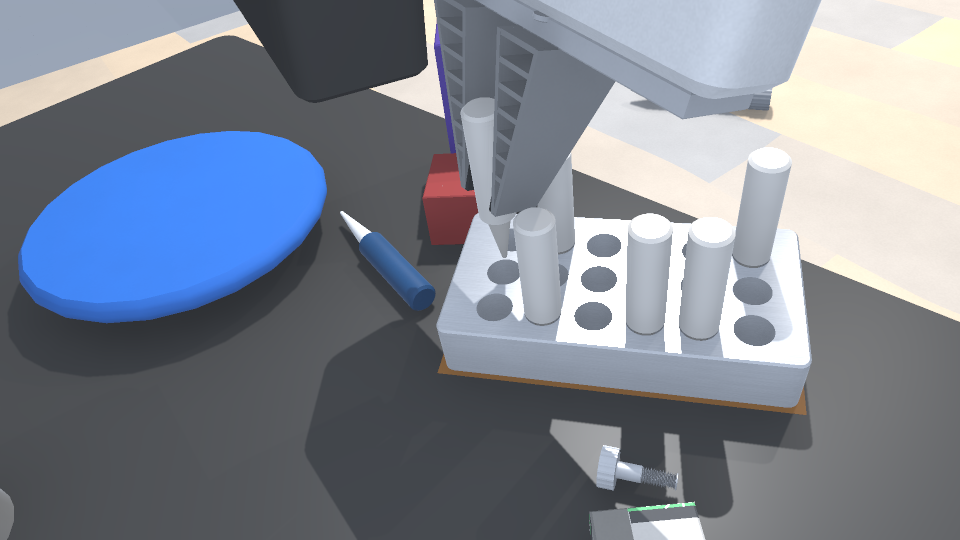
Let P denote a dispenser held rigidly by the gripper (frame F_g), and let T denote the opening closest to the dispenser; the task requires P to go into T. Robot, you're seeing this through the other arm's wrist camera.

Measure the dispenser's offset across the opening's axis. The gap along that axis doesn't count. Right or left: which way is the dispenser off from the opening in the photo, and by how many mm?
Right, 1 mm
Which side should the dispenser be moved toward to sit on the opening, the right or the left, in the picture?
left
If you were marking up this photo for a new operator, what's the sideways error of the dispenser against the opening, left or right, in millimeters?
Right, 1 mm
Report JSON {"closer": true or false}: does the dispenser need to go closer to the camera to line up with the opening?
{"closer": true}
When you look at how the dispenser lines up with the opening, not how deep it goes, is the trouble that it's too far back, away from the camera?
Yes
